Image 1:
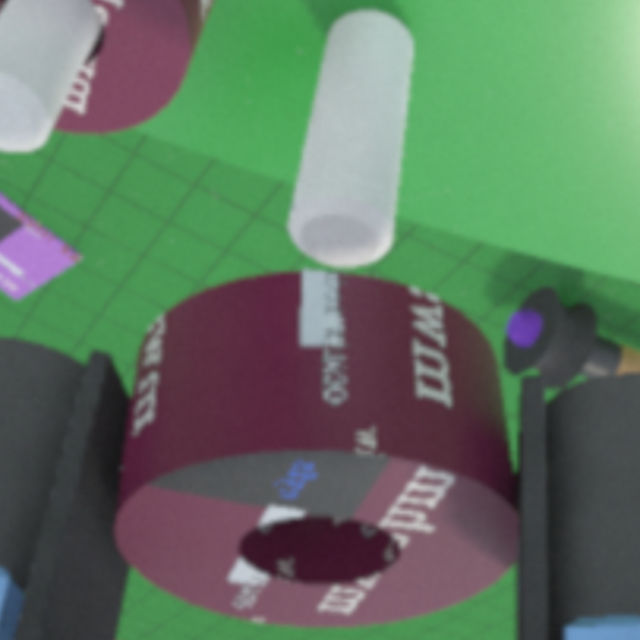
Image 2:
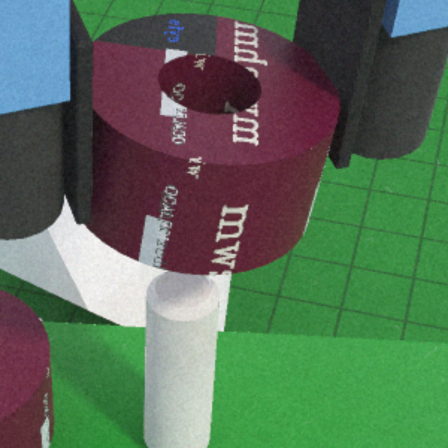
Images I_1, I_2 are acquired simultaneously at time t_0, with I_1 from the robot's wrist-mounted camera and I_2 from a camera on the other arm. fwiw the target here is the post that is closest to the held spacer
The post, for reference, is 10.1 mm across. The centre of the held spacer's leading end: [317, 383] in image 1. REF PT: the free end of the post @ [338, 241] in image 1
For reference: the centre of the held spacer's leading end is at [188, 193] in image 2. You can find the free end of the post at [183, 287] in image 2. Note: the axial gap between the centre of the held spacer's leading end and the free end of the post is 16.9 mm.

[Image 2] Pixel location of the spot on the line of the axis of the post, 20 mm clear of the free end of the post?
[188, 173]

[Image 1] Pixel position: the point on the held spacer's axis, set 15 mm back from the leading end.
[319, 534]

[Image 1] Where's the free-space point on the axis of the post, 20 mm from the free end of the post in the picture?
[312, 410]

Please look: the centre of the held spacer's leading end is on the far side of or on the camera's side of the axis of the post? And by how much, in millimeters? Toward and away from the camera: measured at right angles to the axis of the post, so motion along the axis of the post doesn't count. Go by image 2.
0 mm

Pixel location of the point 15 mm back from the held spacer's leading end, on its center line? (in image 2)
[207, 95]

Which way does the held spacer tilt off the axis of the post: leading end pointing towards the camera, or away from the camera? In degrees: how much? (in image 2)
towards, 1.8 degrees

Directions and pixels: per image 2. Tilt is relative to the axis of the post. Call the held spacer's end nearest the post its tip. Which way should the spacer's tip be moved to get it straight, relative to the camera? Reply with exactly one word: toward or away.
away

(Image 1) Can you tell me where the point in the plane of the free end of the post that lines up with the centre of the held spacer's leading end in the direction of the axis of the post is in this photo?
[339, 243]

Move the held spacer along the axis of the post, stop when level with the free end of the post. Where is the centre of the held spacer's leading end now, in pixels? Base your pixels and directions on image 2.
[184, 289]
